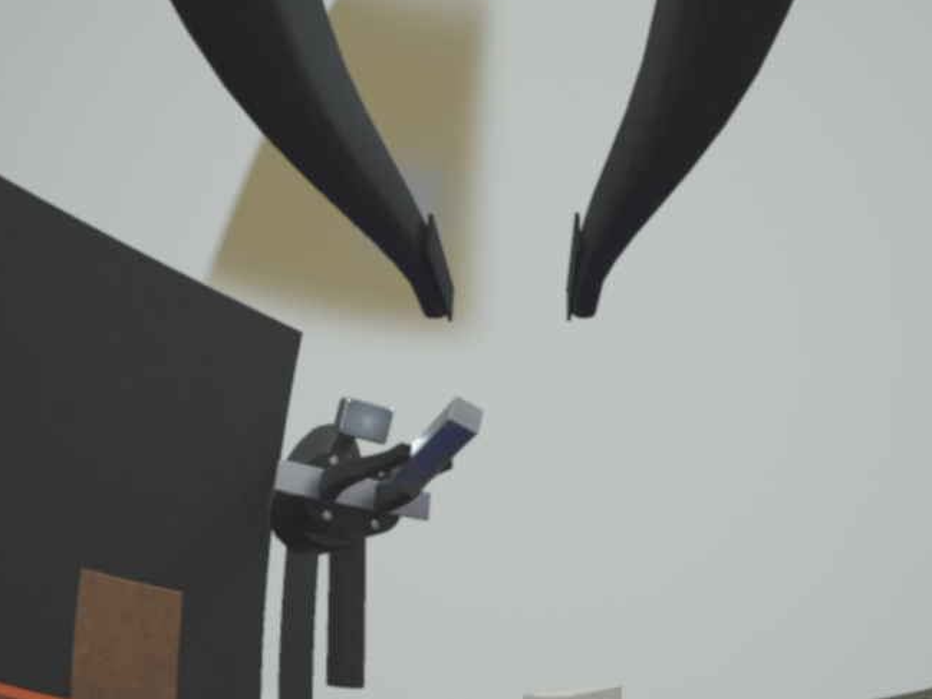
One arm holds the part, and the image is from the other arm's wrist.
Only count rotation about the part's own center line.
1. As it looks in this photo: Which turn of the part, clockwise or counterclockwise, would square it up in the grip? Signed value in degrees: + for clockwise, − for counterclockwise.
-17
